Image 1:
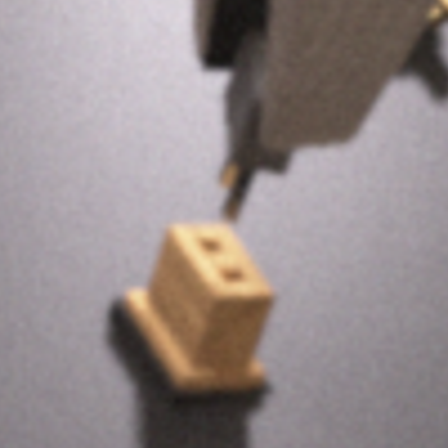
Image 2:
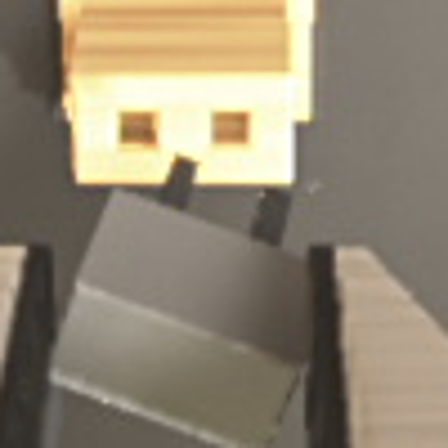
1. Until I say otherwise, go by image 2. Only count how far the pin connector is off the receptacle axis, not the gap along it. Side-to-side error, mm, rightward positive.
4.2 mm
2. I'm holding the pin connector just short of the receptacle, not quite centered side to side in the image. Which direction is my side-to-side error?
Rightward.
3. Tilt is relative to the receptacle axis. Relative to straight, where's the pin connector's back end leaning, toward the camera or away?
It's leaning toward the camera.
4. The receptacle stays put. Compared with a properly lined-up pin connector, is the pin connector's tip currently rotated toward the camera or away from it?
The tip is rotated 2° away from the camera.
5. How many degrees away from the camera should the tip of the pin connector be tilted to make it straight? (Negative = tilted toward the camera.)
-2°
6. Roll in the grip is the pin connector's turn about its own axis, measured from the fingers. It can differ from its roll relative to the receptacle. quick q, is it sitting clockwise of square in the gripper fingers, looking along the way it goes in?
yes
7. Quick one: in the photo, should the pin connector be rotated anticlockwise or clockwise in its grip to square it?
It should be rotated anticlockwise in its grip.
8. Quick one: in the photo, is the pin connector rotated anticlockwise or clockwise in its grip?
It's rotated clockwise in its grip.
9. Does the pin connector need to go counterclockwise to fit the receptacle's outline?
Yes
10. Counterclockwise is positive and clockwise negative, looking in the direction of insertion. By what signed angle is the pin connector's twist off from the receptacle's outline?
-19°
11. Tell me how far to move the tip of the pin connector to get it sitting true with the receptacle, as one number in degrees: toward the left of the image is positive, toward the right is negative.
9°
